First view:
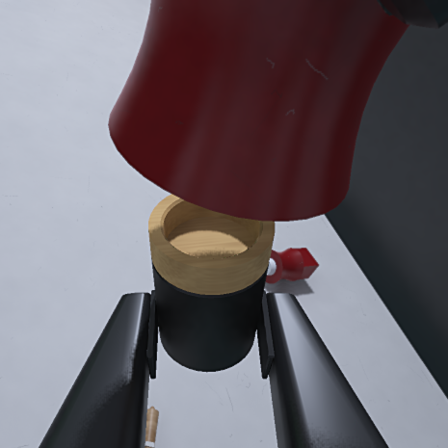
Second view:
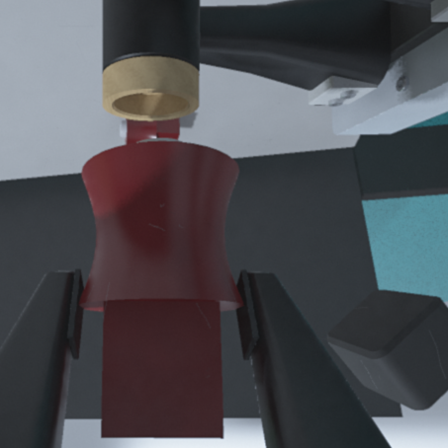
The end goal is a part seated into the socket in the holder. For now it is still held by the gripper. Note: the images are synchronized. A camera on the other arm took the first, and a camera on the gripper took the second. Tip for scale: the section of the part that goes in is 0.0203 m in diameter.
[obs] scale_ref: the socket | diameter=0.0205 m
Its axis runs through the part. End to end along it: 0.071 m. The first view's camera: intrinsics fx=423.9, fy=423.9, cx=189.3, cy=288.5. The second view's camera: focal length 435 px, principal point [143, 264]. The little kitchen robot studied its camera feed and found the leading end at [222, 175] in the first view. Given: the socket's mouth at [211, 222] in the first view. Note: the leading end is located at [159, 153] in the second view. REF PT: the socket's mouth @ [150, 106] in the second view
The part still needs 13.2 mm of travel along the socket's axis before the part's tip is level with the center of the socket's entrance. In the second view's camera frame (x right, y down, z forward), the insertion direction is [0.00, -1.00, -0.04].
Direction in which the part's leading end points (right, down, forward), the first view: [-0.21, 0.66, 0.72]
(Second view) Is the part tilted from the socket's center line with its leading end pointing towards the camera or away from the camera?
Away
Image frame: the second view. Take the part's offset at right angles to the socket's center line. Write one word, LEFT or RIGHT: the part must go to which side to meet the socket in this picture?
LEFT
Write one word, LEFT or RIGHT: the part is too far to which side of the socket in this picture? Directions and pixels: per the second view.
RIGHT
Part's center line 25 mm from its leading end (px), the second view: [160, 241]
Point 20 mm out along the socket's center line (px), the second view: [150, 178]
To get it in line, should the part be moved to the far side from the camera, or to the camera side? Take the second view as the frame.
To the far side from the camera, 1.1 mm.
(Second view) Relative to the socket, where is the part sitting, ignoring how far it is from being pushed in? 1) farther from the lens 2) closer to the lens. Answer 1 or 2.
2
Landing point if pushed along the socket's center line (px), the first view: [218, 230]
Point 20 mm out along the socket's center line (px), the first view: [214, 134]
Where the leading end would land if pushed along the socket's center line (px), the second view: [159, 105]
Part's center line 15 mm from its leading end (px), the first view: [247, 94]
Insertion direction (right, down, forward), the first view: [0.01, 0.66, 0.76]
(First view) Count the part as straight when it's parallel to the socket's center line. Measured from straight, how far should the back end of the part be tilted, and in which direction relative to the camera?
2°, toward the camera
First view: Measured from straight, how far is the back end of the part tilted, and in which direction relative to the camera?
2°, away from the camera
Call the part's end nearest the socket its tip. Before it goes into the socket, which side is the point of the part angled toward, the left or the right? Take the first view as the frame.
It's angled toward the left.
